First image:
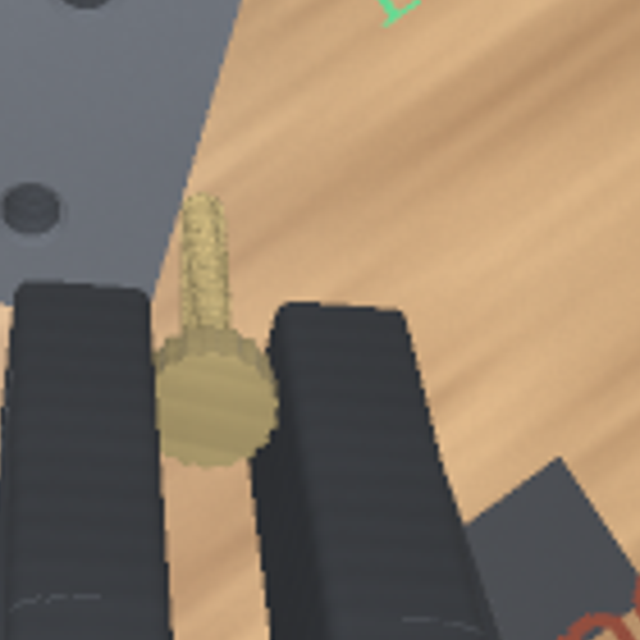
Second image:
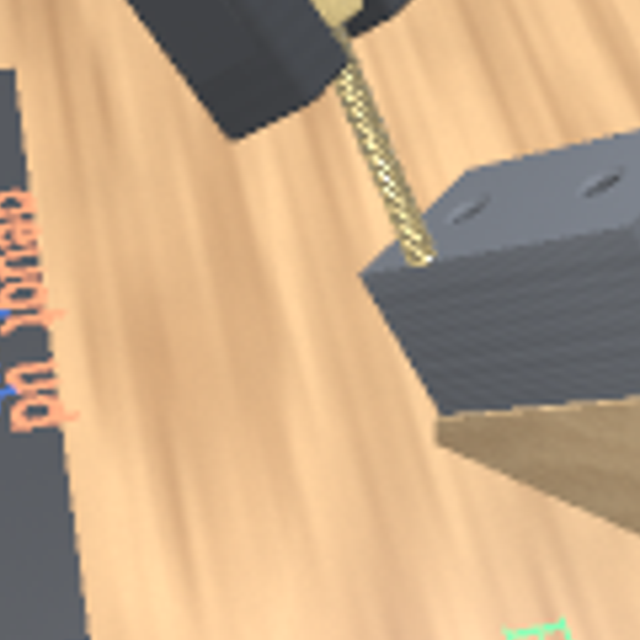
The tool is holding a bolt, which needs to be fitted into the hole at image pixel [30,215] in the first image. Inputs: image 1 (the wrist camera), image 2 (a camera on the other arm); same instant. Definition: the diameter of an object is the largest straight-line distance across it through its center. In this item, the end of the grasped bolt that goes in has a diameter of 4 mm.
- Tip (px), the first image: (202, 212)
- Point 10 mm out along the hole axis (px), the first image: (25, 277)
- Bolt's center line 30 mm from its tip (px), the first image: (208, 386)
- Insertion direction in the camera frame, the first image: [0.01, -0.56, 0.83]
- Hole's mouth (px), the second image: (467, 209)
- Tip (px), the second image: (422, 259)
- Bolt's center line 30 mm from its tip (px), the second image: (322, 17)
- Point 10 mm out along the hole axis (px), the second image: (429, 139)
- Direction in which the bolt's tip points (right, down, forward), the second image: [0.33, 0.76, 0.56]
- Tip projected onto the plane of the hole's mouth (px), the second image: (428, 269)
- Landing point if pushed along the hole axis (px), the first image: (201, 204)
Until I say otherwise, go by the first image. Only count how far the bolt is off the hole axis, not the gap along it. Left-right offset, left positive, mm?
-15.1 mm
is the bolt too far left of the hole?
no
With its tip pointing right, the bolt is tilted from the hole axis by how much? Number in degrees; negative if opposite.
2
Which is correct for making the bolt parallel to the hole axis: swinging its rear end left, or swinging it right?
Right
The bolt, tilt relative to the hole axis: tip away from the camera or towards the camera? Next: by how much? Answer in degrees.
Away, 7 degrees
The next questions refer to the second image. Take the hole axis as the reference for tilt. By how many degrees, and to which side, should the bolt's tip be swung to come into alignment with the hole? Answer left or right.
7 degrees, right
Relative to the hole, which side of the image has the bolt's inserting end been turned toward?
Left
